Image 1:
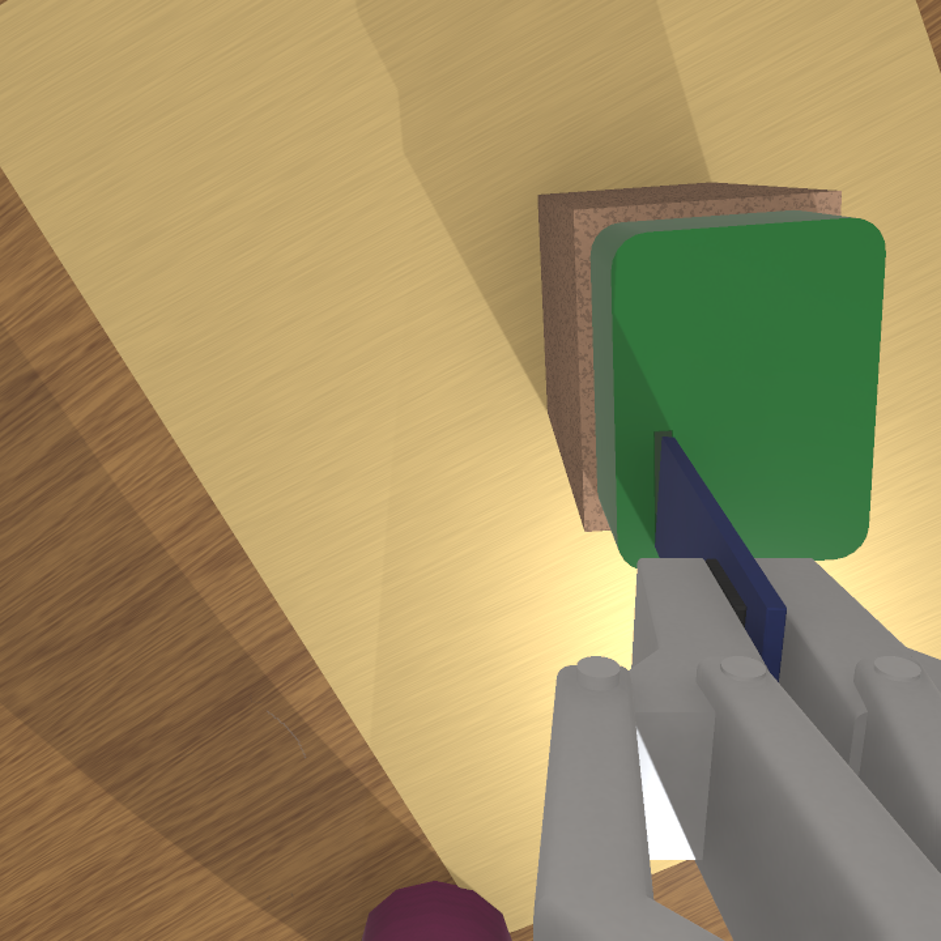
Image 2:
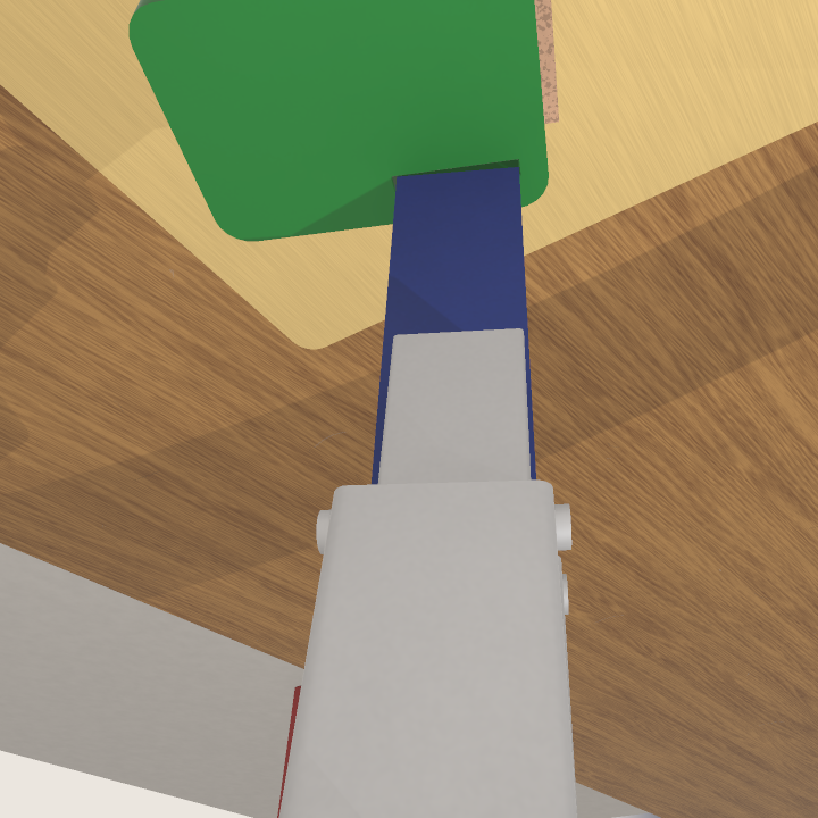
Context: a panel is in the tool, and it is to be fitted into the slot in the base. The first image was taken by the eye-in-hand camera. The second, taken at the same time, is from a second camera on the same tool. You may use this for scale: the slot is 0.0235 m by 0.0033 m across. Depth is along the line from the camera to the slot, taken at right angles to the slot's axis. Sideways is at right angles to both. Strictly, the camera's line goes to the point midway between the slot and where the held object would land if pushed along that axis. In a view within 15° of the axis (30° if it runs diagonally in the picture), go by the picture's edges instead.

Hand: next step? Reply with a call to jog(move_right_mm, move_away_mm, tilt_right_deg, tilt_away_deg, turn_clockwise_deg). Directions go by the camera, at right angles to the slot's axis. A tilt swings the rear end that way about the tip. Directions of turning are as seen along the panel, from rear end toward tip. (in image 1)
jog(0.2, -0.4, 1, 1, -4)
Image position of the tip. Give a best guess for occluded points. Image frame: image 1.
[664, 492]
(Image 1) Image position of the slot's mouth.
[663, 490]
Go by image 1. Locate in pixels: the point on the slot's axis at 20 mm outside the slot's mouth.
[686, 527]
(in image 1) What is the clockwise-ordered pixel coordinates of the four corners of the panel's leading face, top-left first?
[661, 436], [674, 436], [666, 546], [654, 546]
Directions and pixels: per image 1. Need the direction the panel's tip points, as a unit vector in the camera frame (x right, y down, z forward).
[0.02, -0.31, 0.95]
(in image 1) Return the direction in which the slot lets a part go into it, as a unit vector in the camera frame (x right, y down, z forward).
[0.00, -0.30, 0.95]
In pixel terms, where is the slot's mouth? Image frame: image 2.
[455, 176]
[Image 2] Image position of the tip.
[457, 176]
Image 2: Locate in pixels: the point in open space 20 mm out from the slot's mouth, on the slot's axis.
[453, 248]
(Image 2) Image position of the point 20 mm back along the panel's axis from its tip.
[456, 250]
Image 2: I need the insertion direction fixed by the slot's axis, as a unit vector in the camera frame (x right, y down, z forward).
[0.05, -0.79, 0.61]
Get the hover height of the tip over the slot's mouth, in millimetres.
0.2
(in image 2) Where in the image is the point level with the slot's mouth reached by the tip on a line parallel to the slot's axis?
[457, 175]
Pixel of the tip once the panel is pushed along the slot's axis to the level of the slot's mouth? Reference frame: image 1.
[664, 492]
